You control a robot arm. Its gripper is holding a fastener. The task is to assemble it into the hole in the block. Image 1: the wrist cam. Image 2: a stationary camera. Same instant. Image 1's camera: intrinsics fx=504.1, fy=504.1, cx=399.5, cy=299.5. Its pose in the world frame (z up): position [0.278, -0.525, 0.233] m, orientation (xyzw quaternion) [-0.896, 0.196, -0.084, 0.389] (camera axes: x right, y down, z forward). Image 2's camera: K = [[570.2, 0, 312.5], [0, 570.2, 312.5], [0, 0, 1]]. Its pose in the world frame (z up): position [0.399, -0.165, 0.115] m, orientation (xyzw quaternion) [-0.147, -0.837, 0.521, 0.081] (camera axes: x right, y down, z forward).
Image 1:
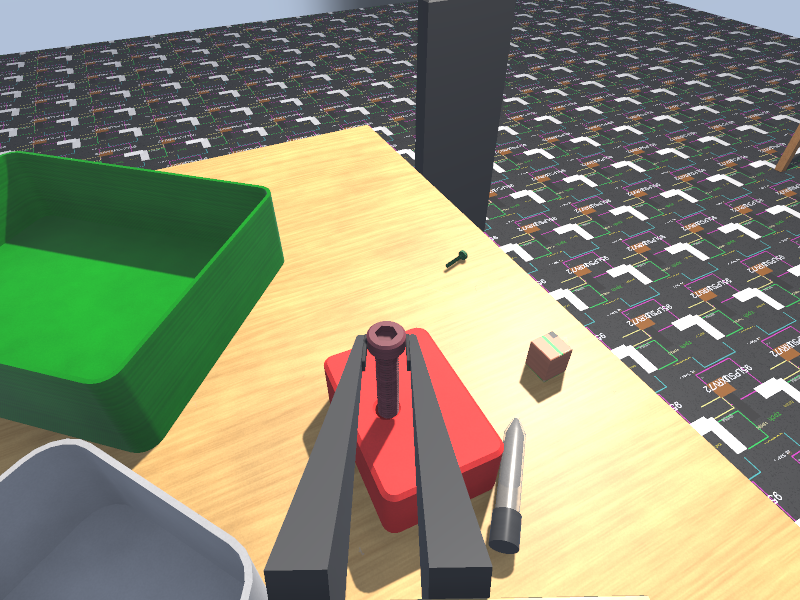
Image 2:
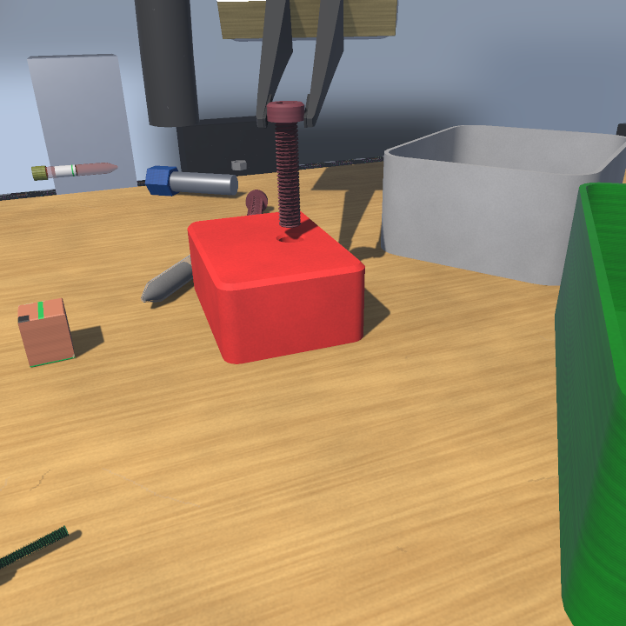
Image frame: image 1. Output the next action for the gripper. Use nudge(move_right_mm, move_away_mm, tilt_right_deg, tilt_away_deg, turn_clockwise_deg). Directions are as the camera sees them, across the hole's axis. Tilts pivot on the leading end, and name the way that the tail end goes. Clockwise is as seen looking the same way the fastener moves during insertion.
nudge(-0.8, 4.3, 0, 0, 0)
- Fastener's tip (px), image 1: (388, 409)
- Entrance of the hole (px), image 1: (386, 407)
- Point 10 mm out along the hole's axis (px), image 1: (386, 395)
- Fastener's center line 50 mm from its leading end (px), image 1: (386, 335)
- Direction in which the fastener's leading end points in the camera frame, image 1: [0.00, 0.73, 0.68]
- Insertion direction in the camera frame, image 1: [0.00, 0.73, 0.68]
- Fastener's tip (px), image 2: (289, 224)
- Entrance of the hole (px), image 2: (291, 237)
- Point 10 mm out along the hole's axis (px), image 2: (290, 215)
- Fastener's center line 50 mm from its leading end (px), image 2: (285, 106)
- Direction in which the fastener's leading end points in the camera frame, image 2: [0.02, 0.90, 0.44]
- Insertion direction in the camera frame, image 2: [0.02, 0.90, 0.44]
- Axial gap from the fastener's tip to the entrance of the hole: 4.6 mm
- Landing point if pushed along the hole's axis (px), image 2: (290, 234)
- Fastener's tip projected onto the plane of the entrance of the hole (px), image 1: (388, 415)
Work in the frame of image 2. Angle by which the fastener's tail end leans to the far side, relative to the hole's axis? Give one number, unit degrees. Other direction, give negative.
0.0
